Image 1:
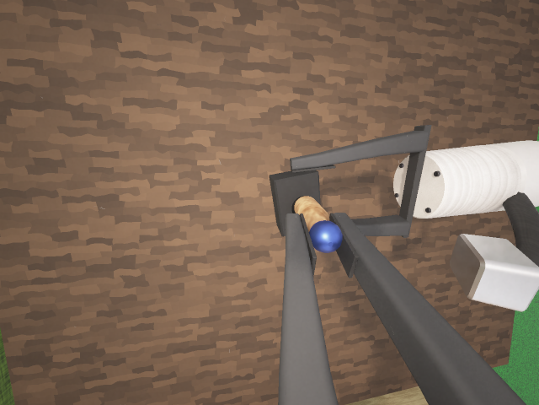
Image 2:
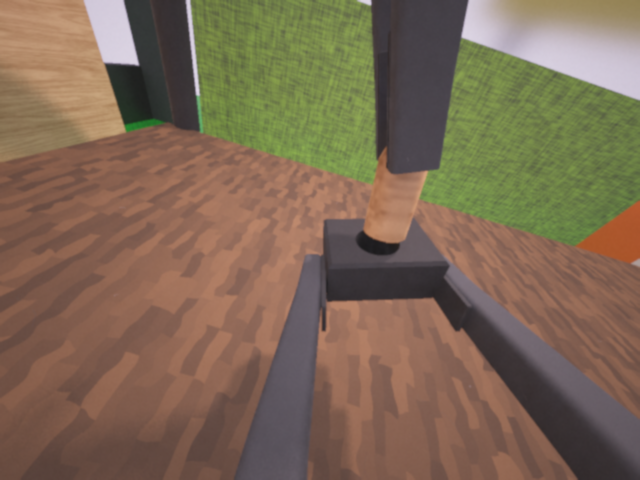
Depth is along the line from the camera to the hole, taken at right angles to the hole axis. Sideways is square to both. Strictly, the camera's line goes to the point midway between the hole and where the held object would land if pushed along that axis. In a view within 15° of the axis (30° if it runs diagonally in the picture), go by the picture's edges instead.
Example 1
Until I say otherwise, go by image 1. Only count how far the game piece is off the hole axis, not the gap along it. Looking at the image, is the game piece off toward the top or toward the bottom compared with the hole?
It's off toward the top of the image.
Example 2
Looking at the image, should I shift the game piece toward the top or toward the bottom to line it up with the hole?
Shift it toward the bottom of the image.
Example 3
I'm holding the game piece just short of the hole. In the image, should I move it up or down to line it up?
down
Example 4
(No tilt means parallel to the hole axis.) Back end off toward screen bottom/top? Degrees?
Toward screen top, 4°
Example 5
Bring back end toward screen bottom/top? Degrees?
Toward screen bottom, 4°
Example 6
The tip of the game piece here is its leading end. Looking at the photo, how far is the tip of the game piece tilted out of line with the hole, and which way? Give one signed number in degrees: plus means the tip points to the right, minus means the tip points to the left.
9°
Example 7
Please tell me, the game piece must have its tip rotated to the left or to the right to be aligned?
To the left.
